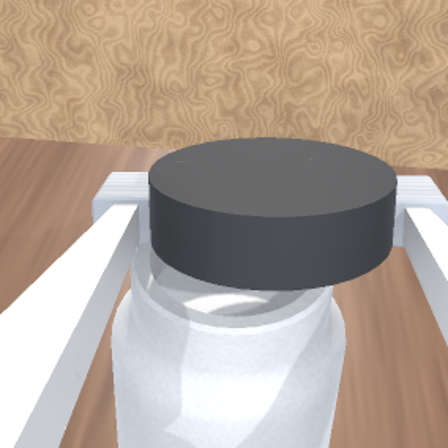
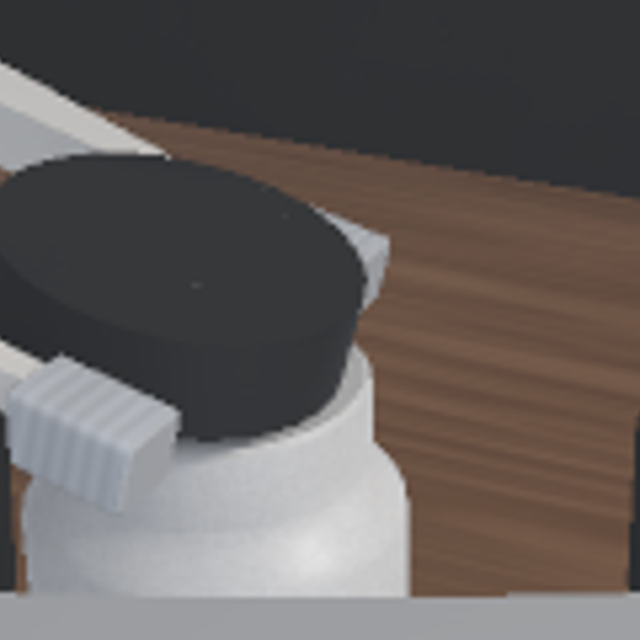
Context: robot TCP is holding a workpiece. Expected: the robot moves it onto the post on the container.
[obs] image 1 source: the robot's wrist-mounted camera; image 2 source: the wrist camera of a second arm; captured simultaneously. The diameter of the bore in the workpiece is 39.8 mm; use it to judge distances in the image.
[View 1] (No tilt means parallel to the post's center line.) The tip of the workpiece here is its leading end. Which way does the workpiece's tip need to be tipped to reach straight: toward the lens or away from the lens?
Away from the lens, by 14°.

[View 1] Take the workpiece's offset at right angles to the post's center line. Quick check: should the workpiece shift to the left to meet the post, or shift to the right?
It should shift to the left.

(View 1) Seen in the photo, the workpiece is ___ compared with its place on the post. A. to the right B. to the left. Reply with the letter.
A

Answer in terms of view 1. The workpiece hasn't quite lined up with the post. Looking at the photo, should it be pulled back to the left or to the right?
It should be pulled back to the left.

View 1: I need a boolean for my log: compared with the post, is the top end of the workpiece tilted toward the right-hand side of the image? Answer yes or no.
no

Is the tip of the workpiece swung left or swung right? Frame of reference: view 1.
It's swung right.

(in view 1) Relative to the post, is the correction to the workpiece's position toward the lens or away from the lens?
Away from the lens

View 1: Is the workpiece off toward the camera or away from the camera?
toward the camera
